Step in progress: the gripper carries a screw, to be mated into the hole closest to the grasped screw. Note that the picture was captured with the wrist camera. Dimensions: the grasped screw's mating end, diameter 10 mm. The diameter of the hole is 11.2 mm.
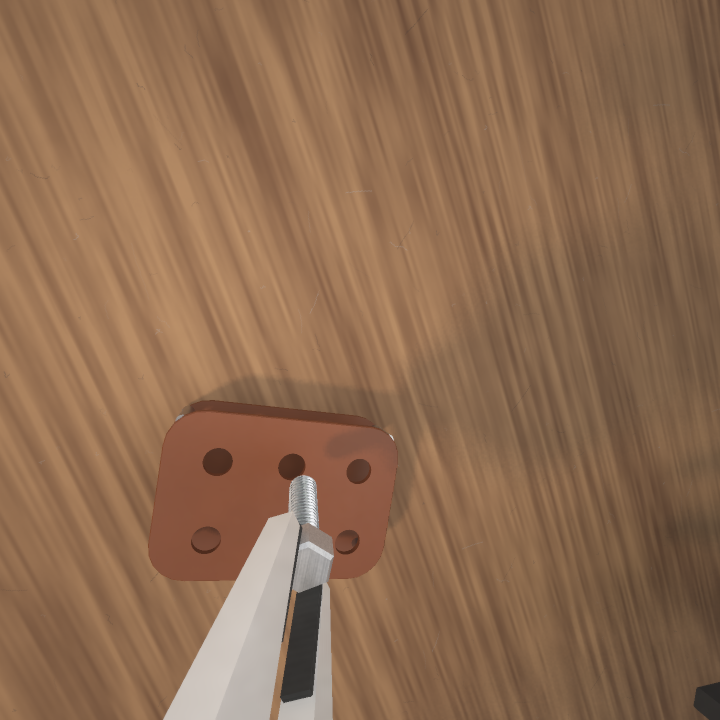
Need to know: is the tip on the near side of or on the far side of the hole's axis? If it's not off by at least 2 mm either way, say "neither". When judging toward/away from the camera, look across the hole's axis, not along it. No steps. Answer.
neither
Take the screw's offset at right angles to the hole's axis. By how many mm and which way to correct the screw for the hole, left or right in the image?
1.3 mm left
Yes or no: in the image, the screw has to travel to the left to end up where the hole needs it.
Yes
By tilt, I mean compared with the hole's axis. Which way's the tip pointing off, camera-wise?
Toward the camera.
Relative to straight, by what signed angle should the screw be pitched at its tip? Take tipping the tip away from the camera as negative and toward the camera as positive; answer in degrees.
-9.7°
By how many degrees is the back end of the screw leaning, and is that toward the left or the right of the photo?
11.7°, toward the left.
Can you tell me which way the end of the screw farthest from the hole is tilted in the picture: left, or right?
Left
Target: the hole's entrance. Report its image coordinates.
(291, 467)
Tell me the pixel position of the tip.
(303, 486)
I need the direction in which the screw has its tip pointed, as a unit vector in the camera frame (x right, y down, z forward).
[-0.14, -0.30, 0.94]
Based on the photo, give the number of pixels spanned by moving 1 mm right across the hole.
2.5
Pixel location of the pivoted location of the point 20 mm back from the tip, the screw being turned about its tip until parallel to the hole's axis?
(312, 509)
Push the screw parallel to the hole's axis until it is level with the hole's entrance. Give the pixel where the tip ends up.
(296, 468)
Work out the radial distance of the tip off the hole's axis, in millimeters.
1.9
